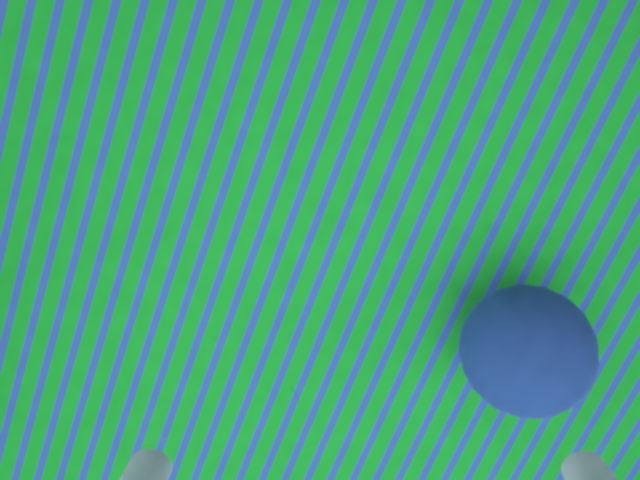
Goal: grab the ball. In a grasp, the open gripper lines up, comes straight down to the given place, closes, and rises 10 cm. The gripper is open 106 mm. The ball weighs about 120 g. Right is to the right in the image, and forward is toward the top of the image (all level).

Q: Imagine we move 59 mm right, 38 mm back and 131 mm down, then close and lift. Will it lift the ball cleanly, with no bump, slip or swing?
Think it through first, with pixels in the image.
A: Open fingertips: [359, 364] and [565, 364]
Their height above the table: 55 mm
Way in: a finger hits the ball at [578, 379].
Answer: No

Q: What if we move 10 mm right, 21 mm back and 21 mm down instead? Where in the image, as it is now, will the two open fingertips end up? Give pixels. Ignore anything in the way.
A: [226, 477] and [558, 478]

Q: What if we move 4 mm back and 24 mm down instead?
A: [194, 426] and [528, 427]

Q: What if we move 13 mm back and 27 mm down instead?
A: [198, 444] and [521, 445]

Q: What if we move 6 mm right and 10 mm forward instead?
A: [191, 433] and [585, 434]
